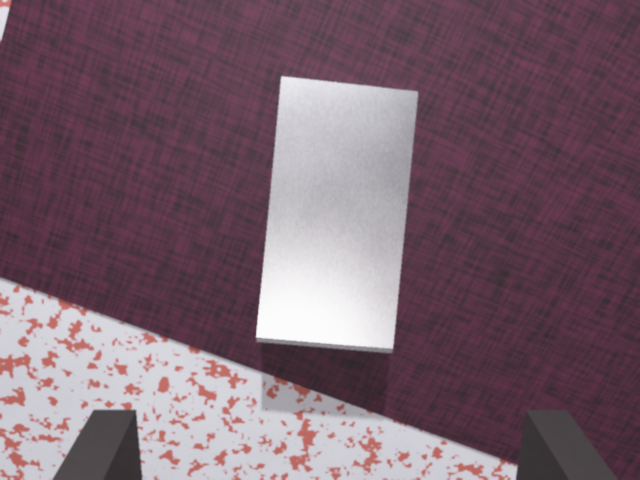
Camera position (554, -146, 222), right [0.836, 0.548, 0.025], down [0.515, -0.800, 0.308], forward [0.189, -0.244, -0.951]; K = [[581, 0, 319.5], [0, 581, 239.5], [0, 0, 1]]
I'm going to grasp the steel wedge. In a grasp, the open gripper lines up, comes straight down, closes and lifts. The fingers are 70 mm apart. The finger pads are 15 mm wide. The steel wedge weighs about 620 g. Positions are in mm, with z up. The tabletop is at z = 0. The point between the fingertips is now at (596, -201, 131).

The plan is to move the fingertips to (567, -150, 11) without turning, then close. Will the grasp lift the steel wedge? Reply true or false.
false
